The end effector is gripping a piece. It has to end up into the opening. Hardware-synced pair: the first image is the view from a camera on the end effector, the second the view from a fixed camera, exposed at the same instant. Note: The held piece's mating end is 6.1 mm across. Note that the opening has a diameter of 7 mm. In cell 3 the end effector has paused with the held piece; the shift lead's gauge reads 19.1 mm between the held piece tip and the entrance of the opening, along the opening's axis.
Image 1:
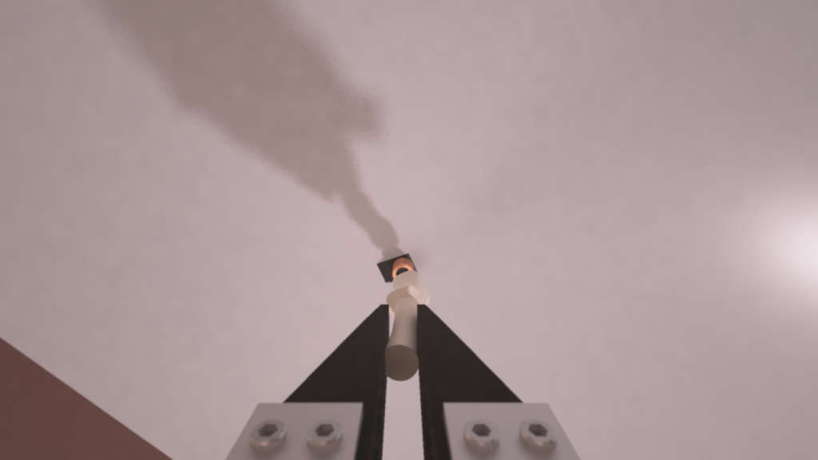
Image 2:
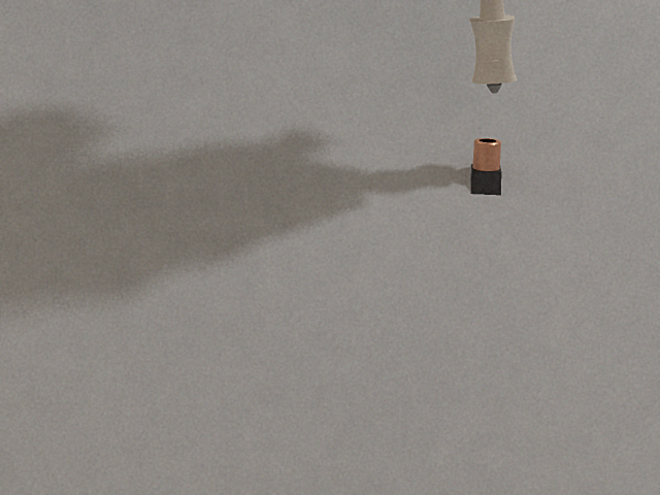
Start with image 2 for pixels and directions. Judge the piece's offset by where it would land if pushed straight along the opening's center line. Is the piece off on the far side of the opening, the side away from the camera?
Yes

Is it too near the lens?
No

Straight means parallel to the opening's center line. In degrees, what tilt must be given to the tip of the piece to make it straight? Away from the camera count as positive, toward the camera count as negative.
-2°

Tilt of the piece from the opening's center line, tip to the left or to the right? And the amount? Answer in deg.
right, 5 degrees

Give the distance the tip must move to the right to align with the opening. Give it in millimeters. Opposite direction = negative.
-2

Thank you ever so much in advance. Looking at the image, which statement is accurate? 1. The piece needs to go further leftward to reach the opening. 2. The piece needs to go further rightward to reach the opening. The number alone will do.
1
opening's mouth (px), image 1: (403, 274)
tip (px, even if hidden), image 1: (411, 287)
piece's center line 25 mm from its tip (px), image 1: (408, 305)
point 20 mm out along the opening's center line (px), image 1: (403, 288)
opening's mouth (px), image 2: (487, 140)
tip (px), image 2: (494, 92)
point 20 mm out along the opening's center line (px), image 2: (490, 92)
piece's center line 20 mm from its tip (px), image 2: (493, 43)
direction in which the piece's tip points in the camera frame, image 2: [0.07, 0.94, 0.32]
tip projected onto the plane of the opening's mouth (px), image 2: (491, 139)
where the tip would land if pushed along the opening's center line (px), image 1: (410, 274)
